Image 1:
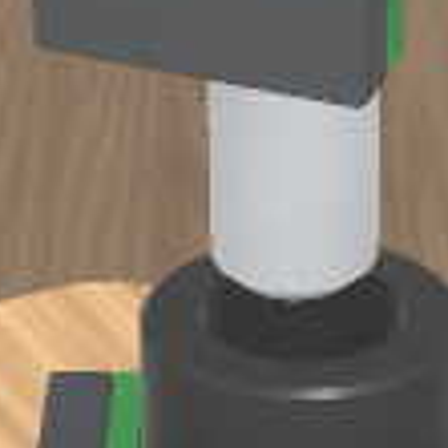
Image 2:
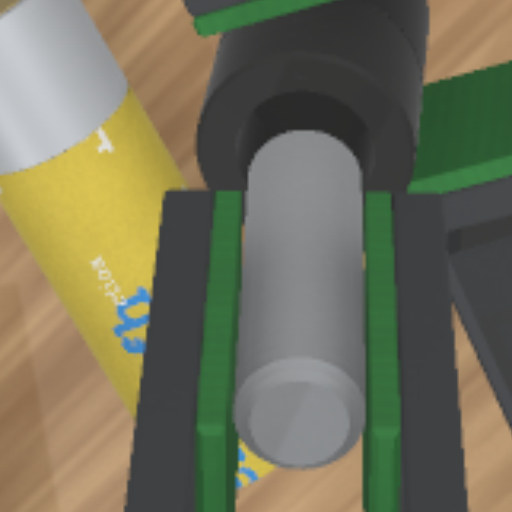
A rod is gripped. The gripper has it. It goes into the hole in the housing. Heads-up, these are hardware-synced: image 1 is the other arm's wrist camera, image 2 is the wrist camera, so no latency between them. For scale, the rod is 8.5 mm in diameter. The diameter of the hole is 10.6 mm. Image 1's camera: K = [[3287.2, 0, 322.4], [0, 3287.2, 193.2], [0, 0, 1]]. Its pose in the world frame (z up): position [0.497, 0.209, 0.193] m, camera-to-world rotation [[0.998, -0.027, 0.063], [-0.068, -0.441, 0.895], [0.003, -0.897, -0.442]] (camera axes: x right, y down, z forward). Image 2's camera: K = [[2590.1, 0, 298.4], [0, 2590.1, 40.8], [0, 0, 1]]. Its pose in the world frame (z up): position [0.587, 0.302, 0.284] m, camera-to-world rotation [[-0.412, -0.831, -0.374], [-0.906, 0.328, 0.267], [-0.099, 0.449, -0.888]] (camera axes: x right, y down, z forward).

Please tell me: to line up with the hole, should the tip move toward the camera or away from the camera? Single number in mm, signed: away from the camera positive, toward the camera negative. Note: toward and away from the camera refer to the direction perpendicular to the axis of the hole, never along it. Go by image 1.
0
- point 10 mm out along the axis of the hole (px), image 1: (302, 134)
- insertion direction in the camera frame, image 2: [0.09, -0.45, 0.89]
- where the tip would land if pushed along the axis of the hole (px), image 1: (295, 311)
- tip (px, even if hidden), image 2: (304, 173)
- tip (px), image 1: (294, 265)
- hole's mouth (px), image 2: (304, 152)
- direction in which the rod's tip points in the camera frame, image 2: [0.01, -0.42, 0.91]
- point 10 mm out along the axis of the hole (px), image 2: (292, 219)
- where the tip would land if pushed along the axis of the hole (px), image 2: (307, 156)
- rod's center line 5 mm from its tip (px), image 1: (294, 181)
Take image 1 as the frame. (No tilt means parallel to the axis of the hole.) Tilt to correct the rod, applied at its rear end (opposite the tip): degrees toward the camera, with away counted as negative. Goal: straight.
-5°
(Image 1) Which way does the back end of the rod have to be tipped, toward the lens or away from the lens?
Away from the lens
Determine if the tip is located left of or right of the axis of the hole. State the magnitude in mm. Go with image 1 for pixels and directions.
0 mm
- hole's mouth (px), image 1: (302, 310)
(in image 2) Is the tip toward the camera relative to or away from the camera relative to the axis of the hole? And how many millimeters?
0 mm
